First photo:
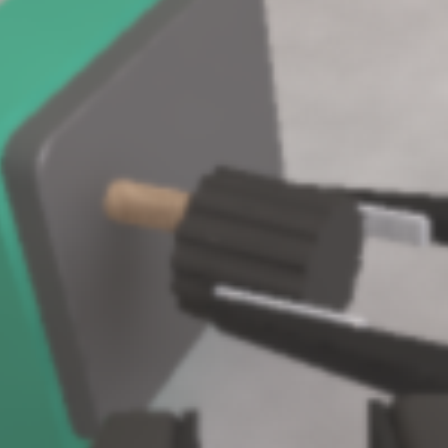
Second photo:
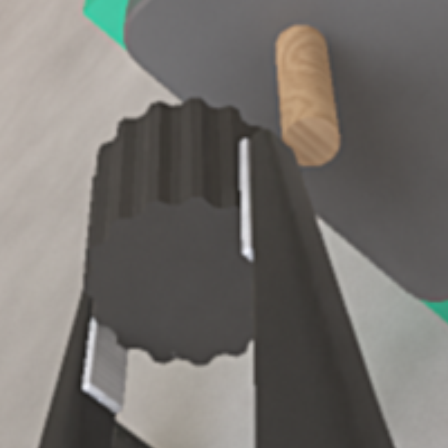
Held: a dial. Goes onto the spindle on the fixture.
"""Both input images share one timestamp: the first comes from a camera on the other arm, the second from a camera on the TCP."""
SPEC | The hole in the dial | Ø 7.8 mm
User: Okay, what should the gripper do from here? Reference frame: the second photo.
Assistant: Swing the dial's rear end 2 degrees toward the viewer, pivoting on its leading end. Move the dial 16.5 mm to the right and 4.7 mm toward the viewer. Then slide it straight on.
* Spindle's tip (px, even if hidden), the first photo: (250, 226)
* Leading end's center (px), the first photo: (208, 240)
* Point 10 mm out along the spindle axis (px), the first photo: (301, 236)
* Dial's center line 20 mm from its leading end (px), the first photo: (319, 269)
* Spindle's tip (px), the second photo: (311, 142)
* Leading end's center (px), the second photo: (187, 179)
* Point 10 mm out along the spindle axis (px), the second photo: (315, 182)
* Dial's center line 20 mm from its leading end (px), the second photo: (188, 270)
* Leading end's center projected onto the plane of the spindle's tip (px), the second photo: (187, 176)
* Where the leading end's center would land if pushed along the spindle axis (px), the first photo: (204, 240)
